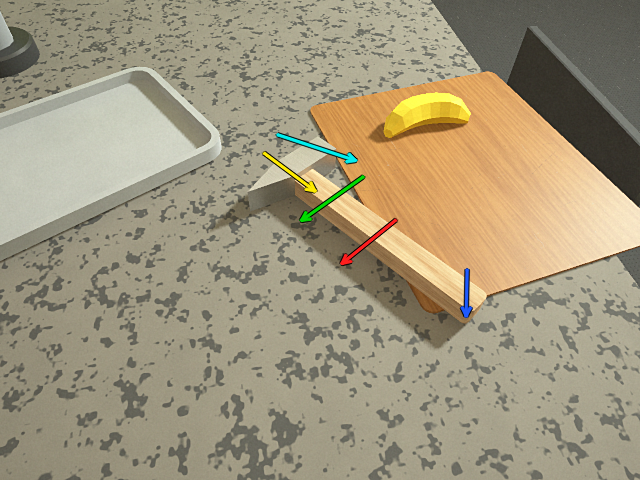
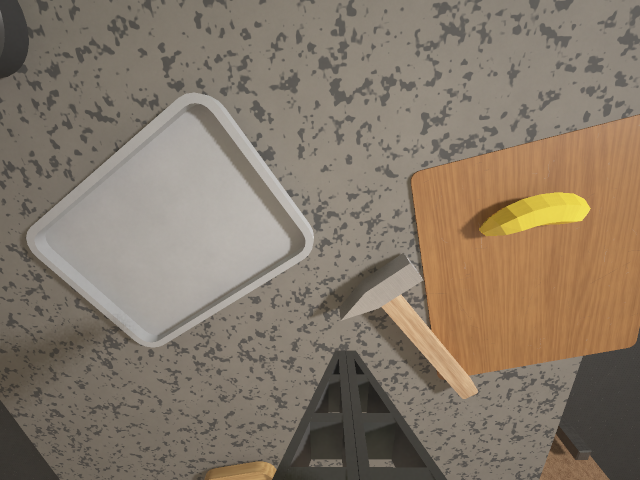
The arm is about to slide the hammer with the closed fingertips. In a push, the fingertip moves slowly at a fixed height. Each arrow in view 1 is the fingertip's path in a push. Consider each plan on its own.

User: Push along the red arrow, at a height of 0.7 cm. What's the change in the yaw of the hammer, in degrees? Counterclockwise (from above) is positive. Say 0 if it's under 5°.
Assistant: -33

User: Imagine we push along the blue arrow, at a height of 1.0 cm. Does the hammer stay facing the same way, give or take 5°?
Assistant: No.
